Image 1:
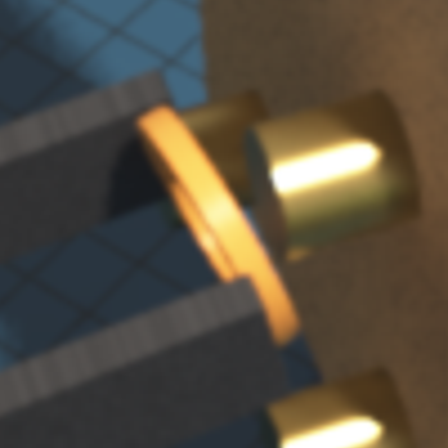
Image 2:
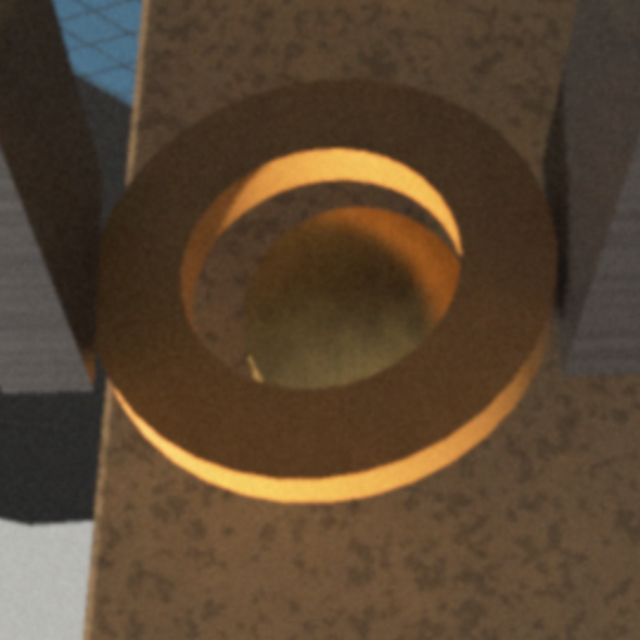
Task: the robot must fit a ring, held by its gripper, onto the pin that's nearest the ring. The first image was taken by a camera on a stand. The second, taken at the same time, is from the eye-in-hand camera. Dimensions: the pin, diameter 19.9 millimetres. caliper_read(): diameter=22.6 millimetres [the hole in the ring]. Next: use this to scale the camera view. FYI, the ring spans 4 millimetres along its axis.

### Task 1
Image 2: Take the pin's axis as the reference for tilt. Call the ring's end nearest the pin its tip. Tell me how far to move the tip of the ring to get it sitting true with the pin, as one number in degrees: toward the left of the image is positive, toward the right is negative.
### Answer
8°

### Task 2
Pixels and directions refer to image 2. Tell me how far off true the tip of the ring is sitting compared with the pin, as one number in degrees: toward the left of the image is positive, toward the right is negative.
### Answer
-8°

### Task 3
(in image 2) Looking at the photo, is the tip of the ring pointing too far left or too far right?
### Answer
It's pointing too far right.

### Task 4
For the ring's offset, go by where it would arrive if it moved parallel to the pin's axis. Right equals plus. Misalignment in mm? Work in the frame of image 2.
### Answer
-3 mm

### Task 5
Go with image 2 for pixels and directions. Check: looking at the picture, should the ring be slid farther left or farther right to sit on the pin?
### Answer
Farther right

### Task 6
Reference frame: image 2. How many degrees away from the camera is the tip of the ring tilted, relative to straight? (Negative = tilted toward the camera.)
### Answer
-14°
